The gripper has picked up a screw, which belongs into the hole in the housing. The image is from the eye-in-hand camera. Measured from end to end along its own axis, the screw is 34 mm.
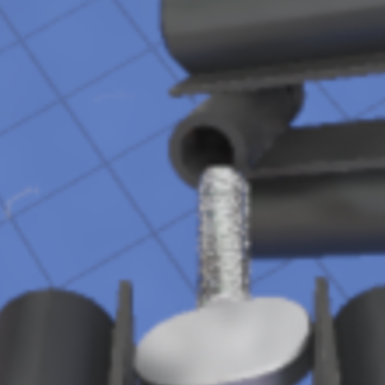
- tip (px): [222, 187]
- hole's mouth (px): [206, 153]
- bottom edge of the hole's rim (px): [206, 181]
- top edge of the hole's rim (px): [207, 125]
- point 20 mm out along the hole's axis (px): [136, 220]
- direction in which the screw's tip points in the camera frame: [0.02, -0.62, 0.78]
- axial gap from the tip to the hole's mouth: 4 mm
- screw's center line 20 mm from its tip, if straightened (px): [152, 260]

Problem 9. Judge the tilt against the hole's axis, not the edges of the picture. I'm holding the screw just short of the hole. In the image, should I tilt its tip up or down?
Down

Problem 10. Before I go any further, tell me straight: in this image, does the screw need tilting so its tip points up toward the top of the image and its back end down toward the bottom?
No

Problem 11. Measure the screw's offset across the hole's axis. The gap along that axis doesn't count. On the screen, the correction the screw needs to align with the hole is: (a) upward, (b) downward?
(a) upward

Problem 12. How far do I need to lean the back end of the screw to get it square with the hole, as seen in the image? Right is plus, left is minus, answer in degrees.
-18.4°

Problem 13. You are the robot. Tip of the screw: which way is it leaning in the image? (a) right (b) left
b
